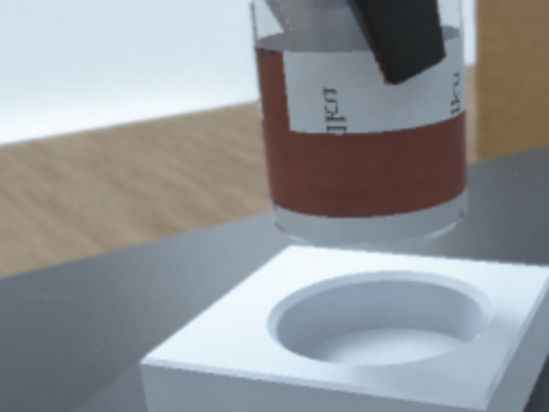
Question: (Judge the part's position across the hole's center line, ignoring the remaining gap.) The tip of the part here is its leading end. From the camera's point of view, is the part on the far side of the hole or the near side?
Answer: The near side
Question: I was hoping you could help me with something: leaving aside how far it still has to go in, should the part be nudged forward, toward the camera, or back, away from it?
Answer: back
